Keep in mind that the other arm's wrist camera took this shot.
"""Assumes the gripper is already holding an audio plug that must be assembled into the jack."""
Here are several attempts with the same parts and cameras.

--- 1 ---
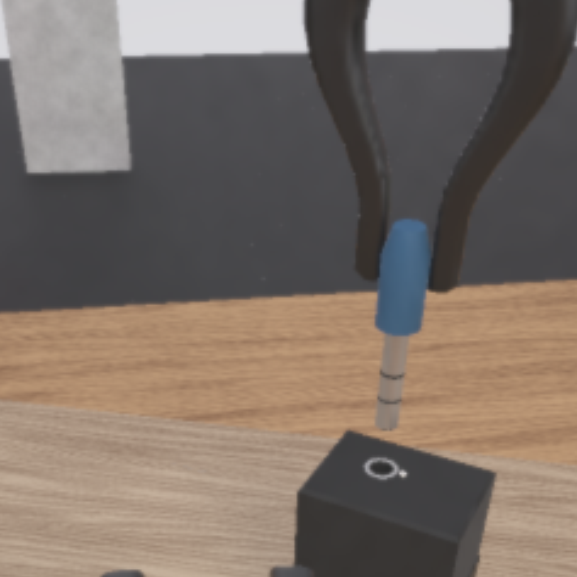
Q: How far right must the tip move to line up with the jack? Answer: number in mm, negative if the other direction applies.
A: 0.0
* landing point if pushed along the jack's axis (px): (381, 468)
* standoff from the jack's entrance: 13.8 mm

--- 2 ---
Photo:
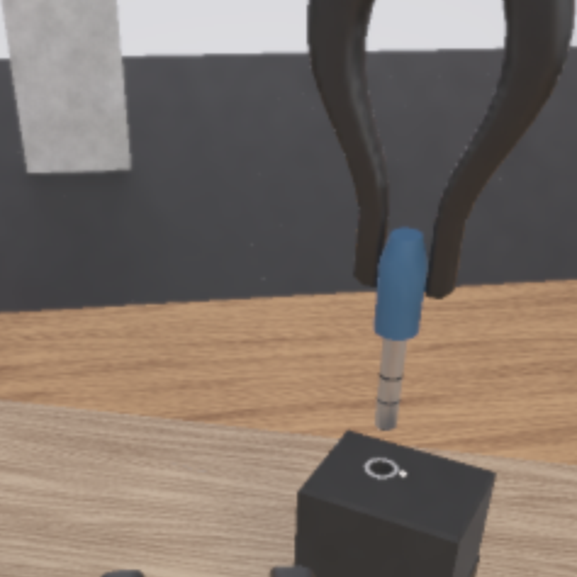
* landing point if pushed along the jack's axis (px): (381, 455)
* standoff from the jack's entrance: 9.8 mm

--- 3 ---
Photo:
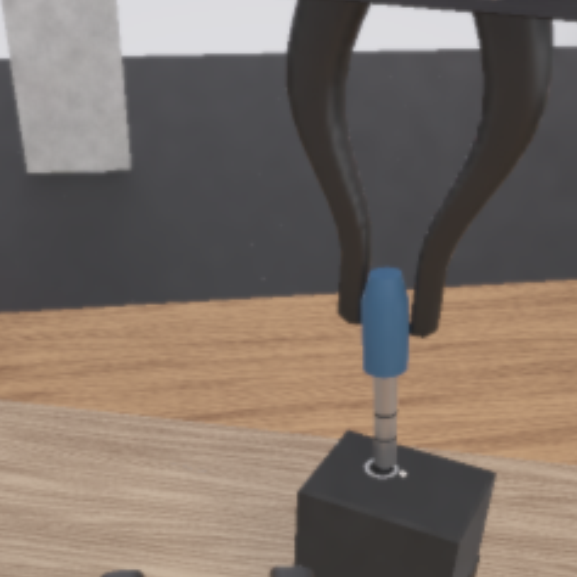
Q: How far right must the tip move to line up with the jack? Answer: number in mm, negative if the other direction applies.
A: -1.0
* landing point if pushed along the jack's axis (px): (384, 469)
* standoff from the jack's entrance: 2.0 mm

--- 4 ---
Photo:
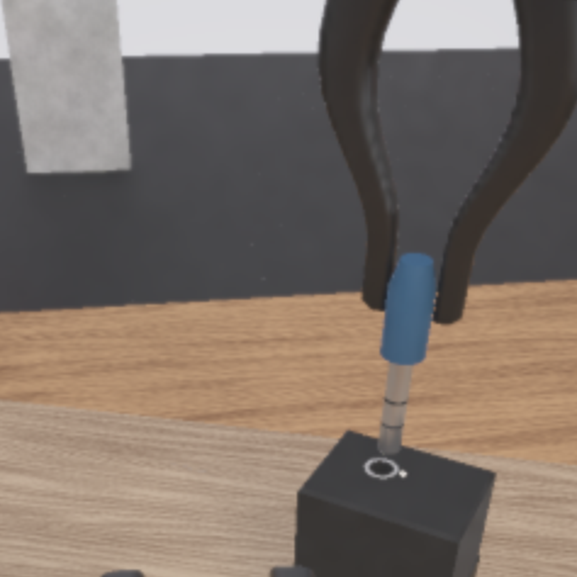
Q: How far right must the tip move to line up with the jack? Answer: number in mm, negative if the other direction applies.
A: -1.4
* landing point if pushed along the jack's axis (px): (386, 467)
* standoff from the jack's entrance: 5.7 mm

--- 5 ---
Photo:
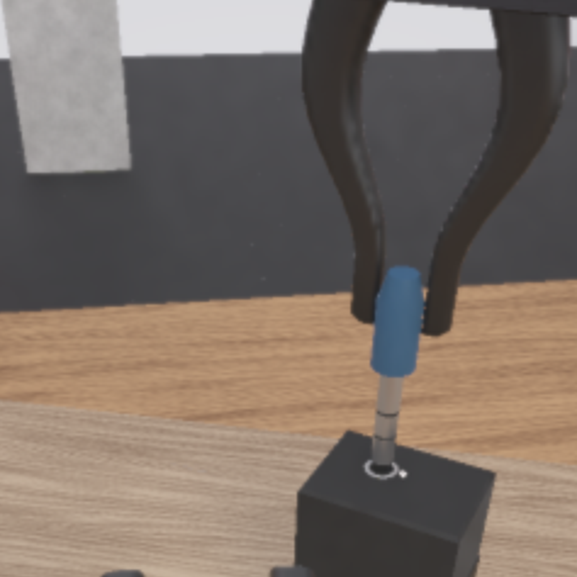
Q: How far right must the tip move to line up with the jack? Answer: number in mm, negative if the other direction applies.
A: +0.1
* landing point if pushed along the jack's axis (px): (380, 468)
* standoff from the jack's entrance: 2.4 mm

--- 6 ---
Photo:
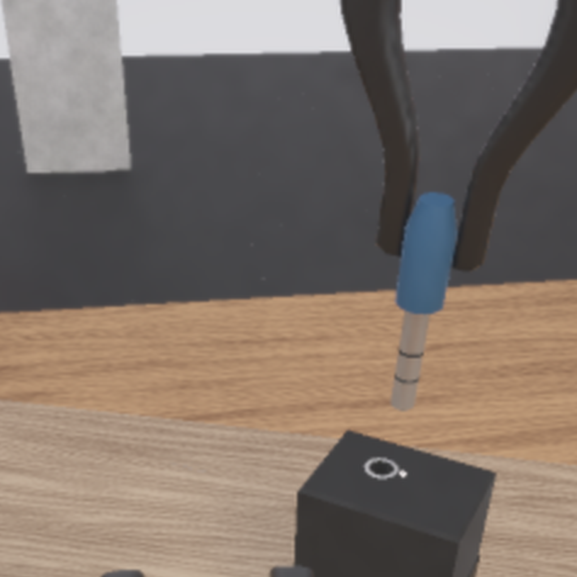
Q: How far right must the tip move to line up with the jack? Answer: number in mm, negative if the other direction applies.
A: -3.4
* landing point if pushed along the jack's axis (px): (393, 472)
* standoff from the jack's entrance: 21.6 mm

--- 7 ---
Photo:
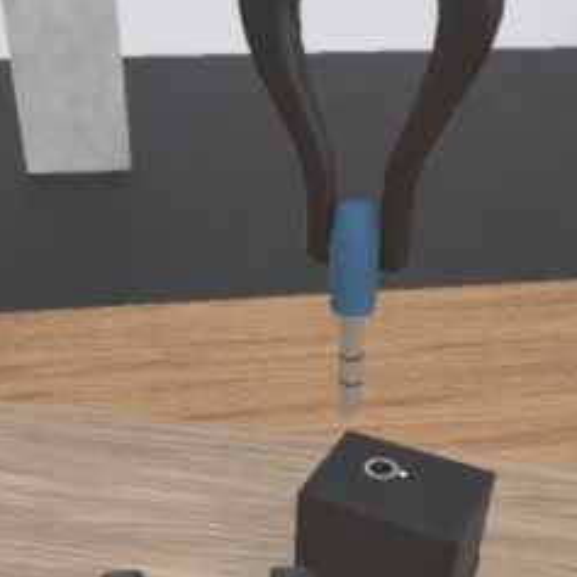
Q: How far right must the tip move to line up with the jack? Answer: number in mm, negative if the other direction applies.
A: +10.3
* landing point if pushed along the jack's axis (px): (345, 460)
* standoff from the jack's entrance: 16.7 mm

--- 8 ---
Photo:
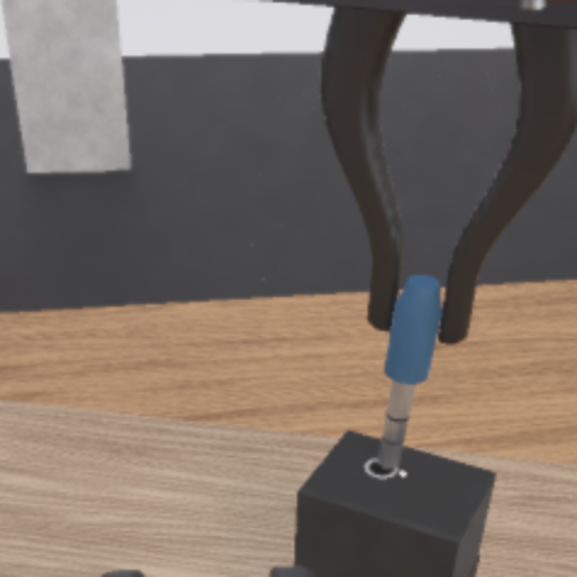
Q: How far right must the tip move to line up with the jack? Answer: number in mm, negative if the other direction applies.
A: -1.8
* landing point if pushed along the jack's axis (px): (388, 465)
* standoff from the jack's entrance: 0.3 mm
